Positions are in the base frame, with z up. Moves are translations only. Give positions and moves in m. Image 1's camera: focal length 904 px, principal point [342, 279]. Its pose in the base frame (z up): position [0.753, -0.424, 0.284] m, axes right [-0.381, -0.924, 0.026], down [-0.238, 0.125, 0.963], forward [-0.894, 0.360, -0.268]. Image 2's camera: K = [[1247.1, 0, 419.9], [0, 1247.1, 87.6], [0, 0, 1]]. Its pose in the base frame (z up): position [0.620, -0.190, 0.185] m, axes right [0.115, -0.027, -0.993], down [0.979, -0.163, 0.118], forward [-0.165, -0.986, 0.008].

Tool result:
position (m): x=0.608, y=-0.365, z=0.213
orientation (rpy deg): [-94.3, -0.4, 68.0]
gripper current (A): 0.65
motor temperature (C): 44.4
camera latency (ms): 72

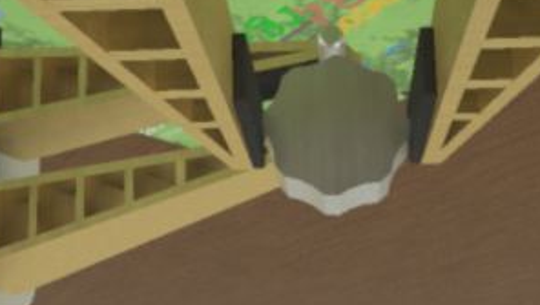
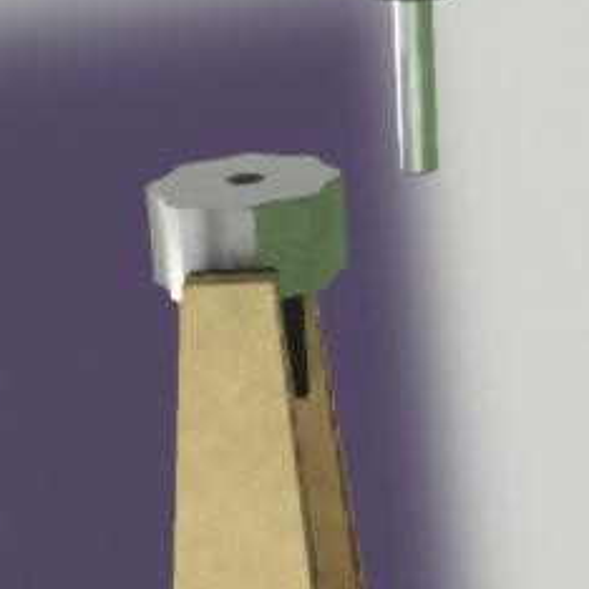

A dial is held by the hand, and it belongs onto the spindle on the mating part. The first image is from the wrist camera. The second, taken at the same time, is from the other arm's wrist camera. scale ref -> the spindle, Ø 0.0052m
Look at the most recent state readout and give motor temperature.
44.4 C
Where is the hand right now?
x=0.608, y=-0.365, z=0.213
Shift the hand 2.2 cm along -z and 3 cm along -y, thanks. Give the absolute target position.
x=0.608, y=-0.395, z=0.191
